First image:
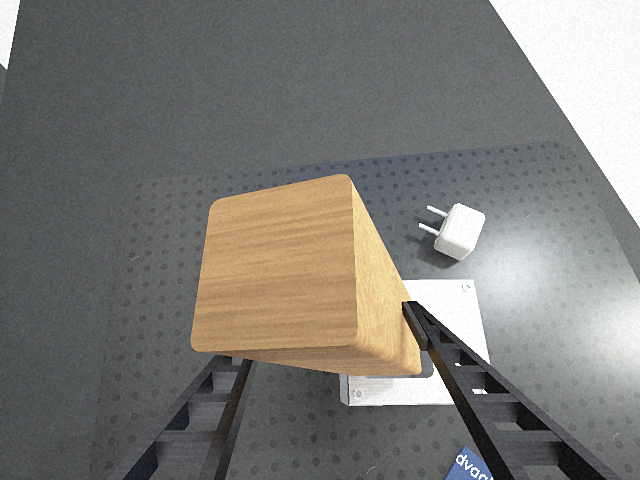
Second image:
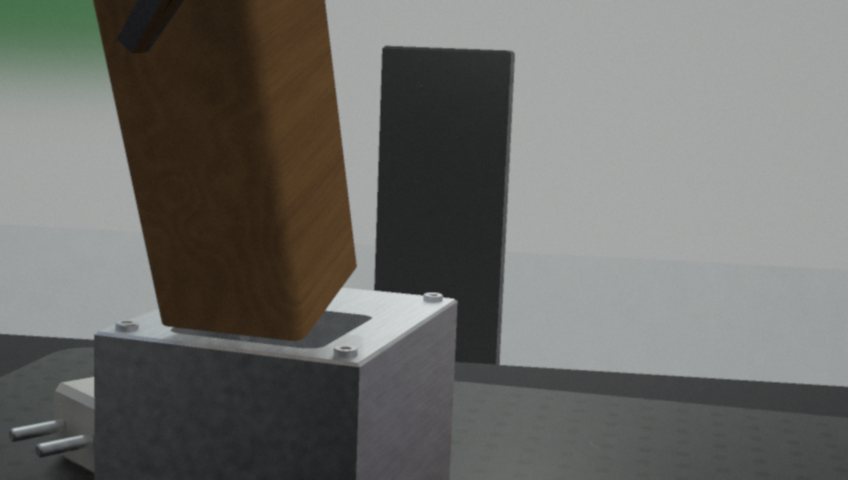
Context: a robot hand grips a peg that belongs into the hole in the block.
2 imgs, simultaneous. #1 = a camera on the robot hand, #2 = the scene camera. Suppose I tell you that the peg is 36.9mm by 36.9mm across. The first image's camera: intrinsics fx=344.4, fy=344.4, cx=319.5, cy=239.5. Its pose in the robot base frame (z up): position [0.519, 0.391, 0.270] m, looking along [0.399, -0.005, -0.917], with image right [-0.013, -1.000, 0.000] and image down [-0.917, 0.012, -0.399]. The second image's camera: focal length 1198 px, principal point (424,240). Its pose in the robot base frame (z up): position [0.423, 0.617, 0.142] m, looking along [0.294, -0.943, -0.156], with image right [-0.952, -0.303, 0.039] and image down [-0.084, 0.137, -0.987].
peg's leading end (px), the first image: (381,337)
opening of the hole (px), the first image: (394,339)
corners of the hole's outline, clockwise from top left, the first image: (356,304), (425,303), (435,377), (360,378)
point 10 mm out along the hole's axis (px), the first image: (397,337)
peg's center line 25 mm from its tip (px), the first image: (371,330)
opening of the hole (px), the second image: (275,323)
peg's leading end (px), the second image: (262,292)
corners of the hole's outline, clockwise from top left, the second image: (163,331), (238,301), (377,316), (318,350)
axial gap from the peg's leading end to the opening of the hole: 9 mm
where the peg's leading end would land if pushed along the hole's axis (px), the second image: (261,330)
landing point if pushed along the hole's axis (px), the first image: (379,340)
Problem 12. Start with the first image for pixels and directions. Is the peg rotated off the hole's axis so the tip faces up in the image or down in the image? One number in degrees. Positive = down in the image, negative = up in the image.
0.3
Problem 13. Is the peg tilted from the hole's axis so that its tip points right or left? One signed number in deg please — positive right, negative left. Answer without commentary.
20.2
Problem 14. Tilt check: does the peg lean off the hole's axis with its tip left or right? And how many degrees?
20.2° right
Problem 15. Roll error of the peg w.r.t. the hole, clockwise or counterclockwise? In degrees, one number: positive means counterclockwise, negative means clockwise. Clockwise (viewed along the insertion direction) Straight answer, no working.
-0.7
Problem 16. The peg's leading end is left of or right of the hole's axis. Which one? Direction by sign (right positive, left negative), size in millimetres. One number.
-8
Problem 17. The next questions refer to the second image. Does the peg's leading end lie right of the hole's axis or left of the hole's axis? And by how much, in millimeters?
3 mm left
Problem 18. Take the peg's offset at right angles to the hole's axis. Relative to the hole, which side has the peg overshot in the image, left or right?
Left
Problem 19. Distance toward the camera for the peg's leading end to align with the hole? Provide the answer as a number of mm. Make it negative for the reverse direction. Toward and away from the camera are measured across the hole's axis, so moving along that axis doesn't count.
-8
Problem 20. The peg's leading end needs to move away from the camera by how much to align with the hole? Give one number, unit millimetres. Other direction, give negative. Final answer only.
8
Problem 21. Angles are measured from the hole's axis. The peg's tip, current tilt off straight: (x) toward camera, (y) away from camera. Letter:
y
